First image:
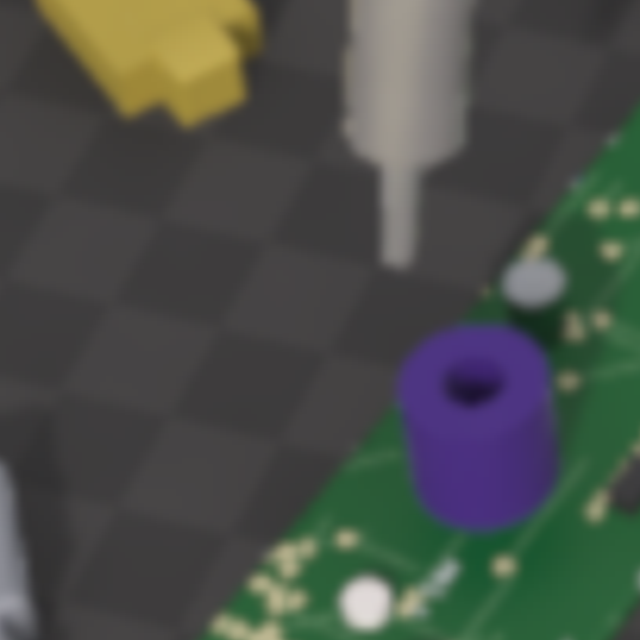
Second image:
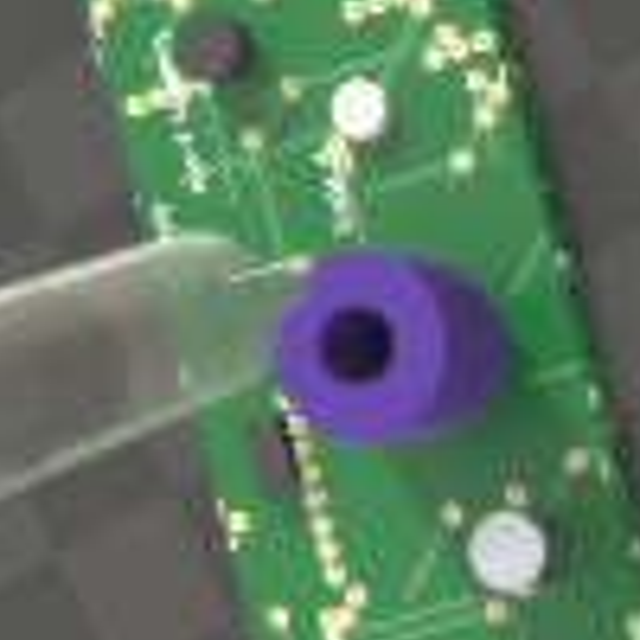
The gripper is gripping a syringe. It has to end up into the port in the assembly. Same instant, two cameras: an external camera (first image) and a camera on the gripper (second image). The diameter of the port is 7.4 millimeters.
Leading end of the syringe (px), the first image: (398, 255)
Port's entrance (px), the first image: (473, 381)
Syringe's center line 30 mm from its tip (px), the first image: (409, 43)
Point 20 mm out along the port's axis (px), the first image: (455, 264)
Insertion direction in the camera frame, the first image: [0.02, 0.75, 0.66]
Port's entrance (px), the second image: (356, 345)
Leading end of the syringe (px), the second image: (294, 280)
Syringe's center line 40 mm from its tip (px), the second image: (71, 364)
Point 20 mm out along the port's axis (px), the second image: (266, 340)
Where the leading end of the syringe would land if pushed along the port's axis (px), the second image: (394, 290)
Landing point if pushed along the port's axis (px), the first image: (420, 388)
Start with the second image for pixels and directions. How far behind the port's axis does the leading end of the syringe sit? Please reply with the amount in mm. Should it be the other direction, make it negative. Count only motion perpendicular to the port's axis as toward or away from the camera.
-3
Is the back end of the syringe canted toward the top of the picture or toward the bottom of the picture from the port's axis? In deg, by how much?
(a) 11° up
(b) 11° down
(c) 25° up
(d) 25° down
b
